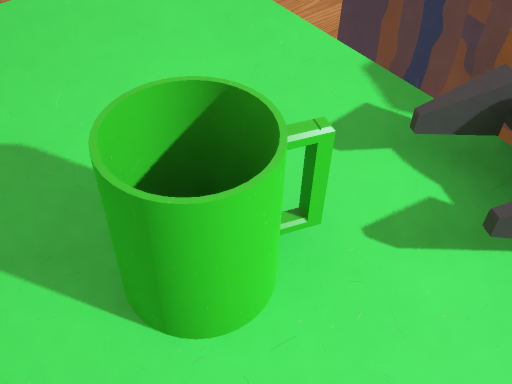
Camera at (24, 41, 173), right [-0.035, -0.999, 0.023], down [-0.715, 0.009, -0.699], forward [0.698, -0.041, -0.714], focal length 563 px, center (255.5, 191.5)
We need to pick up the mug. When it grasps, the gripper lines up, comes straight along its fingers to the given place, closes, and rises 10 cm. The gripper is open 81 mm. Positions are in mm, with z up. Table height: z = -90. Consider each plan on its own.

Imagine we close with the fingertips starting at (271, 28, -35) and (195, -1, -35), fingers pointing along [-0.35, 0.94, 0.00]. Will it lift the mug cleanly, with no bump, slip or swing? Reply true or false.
true

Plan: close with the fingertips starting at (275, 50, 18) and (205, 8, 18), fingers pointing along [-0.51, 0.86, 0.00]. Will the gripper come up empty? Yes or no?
Yes

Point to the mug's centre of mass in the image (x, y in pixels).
(207, 217)

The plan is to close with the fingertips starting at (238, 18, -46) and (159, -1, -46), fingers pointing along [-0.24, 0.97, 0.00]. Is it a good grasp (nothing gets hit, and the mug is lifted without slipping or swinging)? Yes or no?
No

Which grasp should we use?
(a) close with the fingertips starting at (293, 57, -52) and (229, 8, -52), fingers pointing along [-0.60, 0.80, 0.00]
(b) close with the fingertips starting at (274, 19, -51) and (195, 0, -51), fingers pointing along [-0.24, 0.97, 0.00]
(b)
